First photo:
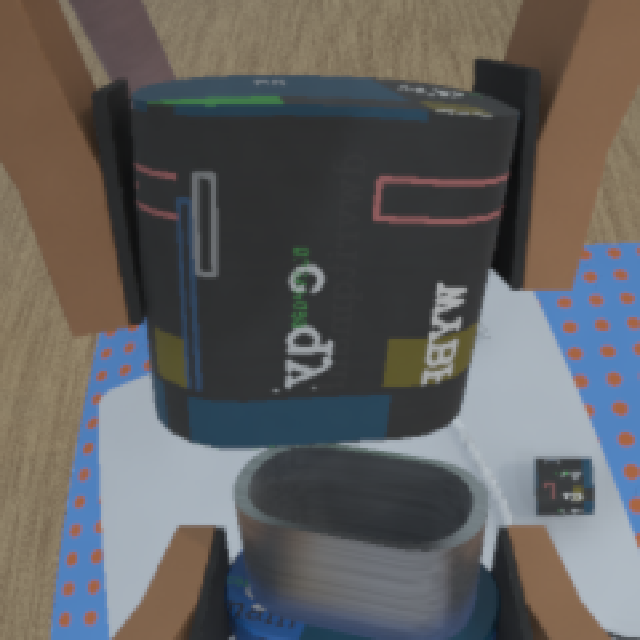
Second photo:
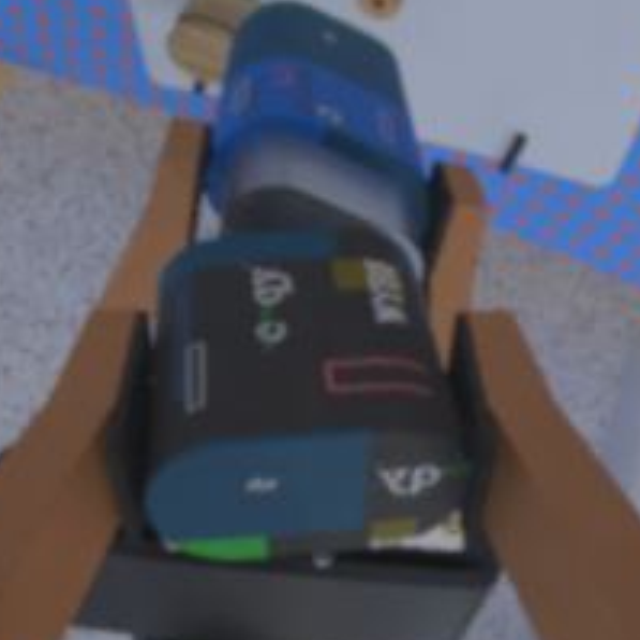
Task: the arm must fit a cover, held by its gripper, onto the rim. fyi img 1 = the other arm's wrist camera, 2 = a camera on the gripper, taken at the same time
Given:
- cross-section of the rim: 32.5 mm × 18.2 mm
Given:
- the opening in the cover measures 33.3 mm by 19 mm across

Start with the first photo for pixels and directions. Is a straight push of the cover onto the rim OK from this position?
No. Swing the cover's tail end 5° left and 2° farther from the camera, pivoting on its leading end. Twist it 29° clockwise, as seen from its tail end. Shift the cover 0.54 cm right and 0.24 cm closer to the camera. Then push it straight on.

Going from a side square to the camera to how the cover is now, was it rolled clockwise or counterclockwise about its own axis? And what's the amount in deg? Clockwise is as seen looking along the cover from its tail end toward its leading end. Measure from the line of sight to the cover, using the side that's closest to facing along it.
10° counterclockwise
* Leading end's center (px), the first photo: (309, 390)
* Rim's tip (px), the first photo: (359, 490)
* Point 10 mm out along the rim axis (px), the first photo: (357, 422)
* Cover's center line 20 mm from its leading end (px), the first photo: (319, 228)
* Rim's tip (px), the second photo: (321, 256)
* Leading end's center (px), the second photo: (286, 293)
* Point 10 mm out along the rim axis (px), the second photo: (322, 297)
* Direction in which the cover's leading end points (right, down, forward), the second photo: [-0.08, -0.72, 0.69]
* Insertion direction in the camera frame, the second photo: [0.01, -0.68, 0.73]
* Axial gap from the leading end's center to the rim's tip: 1.32 cm
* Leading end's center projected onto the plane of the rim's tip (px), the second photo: (288, 239)
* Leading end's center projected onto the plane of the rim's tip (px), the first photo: (315, 480)

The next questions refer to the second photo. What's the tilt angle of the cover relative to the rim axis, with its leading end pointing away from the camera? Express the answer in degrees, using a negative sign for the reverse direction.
-3

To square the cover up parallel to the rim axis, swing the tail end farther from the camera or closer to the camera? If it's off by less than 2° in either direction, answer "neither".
Closer

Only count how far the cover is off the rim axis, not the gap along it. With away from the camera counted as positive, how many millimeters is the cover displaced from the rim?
-3.2 mm

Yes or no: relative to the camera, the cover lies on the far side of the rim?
No

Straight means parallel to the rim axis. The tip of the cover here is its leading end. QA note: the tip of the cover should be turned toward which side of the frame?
Right

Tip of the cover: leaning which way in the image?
Left
